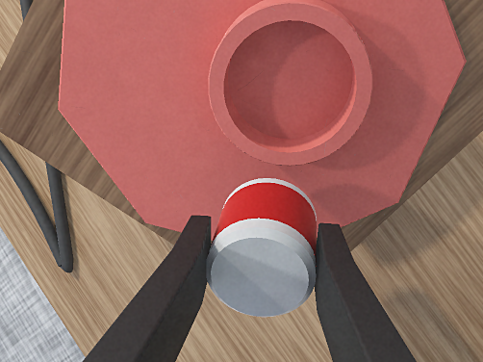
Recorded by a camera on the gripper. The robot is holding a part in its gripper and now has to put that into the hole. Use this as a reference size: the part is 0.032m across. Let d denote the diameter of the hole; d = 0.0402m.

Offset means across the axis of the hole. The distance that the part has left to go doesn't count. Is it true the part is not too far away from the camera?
No

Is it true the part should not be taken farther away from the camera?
Yes

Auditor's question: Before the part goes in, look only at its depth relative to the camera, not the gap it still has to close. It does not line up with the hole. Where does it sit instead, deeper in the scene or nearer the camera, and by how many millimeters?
Deeper in the scene, 42.4 mm

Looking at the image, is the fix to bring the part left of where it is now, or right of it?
The fix is to bring it right.

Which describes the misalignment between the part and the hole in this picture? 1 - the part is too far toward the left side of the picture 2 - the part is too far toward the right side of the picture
1

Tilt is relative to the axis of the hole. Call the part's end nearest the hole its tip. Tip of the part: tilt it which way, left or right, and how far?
2.3° to the left

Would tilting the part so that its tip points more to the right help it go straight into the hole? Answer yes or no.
no

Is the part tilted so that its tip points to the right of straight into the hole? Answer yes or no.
yes
